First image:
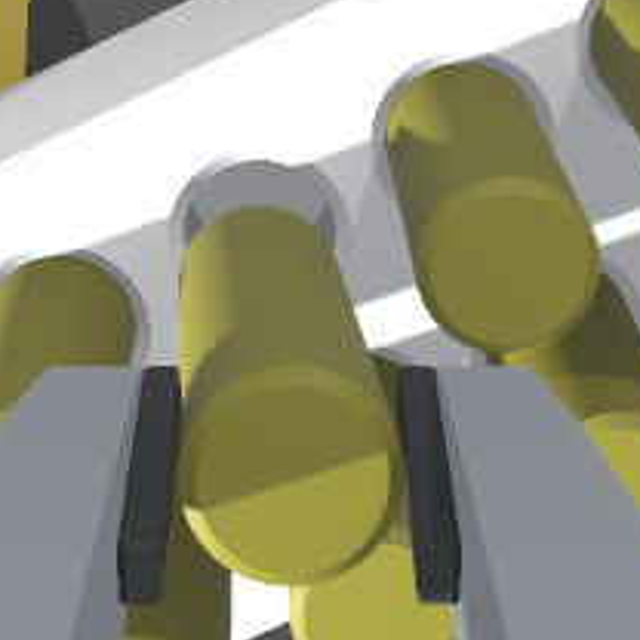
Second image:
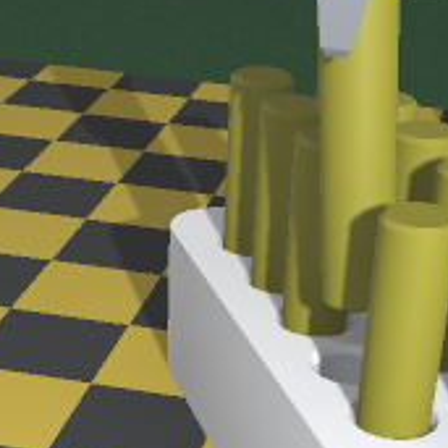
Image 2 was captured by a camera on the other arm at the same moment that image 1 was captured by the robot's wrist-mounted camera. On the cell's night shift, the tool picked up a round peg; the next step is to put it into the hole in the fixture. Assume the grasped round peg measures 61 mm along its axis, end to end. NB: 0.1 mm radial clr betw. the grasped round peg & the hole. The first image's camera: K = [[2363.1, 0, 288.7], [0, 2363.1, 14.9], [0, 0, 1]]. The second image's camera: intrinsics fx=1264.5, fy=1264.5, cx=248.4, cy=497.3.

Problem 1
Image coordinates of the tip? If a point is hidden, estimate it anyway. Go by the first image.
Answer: (259, 283)
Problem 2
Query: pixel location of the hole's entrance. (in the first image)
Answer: (259, 238)
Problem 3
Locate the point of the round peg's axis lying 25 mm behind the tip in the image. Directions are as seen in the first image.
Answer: (270, 348)
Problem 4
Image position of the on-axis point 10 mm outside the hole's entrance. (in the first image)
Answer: (259, 270)
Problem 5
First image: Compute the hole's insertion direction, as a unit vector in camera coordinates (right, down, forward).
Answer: [-0.02, -0.19, 0.98]
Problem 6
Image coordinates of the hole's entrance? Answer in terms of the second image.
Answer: (351, 364)
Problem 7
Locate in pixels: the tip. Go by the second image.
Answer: (358, 301)
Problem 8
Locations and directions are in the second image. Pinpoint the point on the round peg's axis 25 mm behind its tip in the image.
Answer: (358, 176)
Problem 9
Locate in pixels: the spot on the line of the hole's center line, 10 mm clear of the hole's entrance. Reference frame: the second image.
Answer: (356, 320)
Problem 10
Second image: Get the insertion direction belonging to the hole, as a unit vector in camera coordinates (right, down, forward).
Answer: [-0.05, 0.83, 0.56]
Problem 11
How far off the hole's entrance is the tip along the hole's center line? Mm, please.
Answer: 14.2 mm
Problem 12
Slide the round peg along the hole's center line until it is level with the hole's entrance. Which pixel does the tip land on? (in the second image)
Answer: (351, 364)
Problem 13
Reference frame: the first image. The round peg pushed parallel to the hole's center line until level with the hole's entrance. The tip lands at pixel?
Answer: (258, 238)
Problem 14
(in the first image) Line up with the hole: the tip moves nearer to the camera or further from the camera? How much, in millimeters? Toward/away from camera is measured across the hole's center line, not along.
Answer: 0.0 mm
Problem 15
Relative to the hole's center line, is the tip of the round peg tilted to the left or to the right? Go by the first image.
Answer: Left
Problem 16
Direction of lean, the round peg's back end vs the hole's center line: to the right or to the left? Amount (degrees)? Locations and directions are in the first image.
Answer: 1.9° right
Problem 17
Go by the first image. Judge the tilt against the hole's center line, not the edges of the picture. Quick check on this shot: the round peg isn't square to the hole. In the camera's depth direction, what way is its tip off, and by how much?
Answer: Away from the camera, 5.9°
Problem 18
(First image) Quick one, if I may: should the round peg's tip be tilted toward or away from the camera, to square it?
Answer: Toward
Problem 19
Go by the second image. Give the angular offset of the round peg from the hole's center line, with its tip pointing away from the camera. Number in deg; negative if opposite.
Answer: -1.9
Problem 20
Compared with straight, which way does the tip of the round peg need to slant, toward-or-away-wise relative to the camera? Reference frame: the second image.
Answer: Away from the camera
